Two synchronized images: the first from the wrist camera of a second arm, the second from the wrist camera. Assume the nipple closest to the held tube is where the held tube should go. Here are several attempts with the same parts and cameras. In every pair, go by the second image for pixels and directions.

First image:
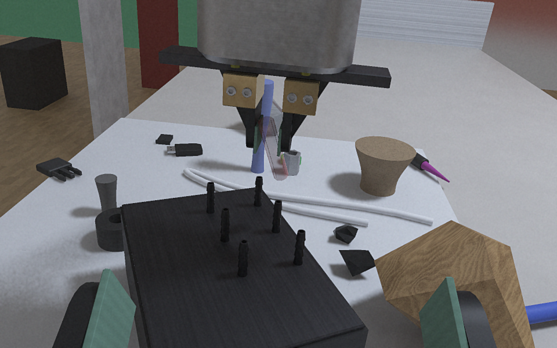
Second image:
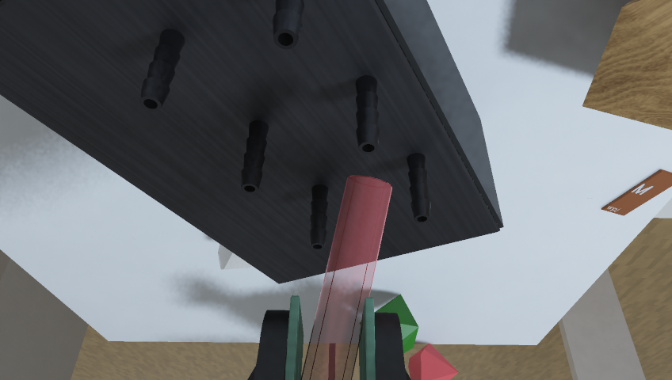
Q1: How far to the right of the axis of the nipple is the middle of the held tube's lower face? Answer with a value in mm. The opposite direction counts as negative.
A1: 0
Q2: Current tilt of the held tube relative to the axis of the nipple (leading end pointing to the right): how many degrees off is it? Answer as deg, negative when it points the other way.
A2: 14
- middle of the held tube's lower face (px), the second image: x=370, y=181
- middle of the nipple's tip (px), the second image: x=368, y=148
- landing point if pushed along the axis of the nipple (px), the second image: x=368, y=127

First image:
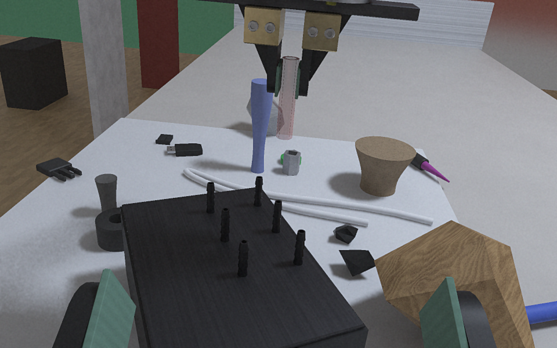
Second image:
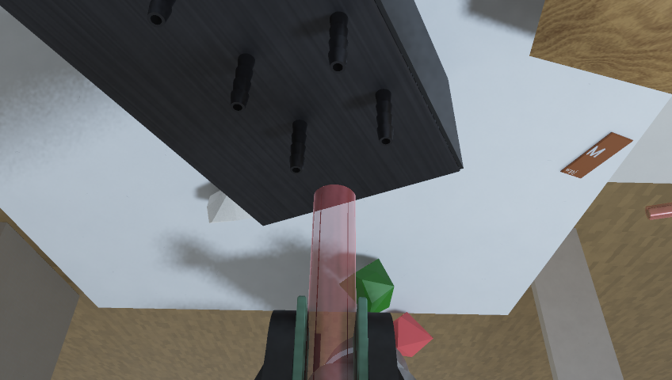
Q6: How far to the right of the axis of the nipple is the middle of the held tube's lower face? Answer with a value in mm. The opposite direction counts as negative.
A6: 0
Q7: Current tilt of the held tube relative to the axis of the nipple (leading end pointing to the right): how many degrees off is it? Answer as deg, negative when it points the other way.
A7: 0
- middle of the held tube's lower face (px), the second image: x=334, y=195
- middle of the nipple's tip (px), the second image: x=337, y=67
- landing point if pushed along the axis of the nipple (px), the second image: x=337, y=67
